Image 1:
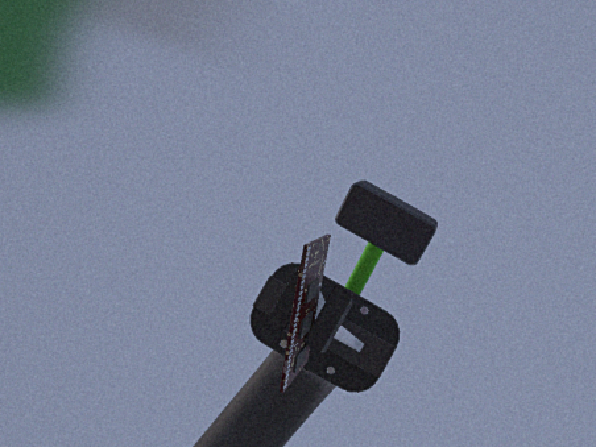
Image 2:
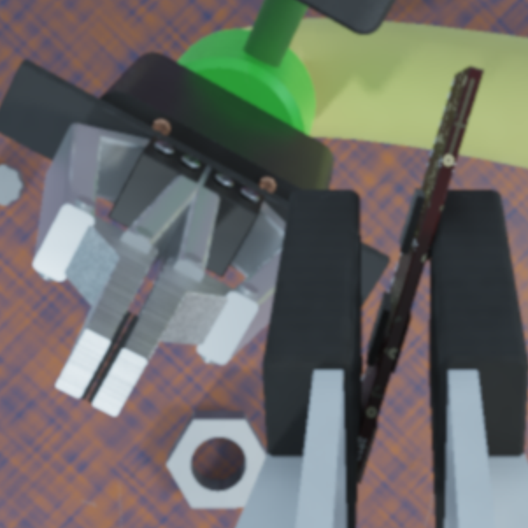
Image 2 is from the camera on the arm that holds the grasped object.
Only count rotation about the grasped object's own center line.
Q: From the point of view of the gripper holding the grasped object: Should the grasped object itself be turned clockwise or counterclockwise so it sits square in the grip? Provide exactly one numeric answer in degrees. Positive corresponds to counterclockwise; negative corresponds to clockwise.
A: +17

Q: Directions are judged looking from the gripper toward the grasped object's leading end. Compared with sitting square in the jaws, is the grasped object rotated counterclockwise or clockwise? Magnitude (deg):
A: Clockwise, 17°

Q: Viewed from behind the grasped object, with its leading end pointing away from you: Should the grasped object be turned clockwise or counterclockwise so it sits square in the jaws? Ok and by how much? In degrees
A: Counterclockwise, 17°

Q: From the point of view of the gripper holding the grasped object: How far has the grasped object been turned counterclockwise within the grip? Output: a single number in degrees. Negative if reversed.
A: -17
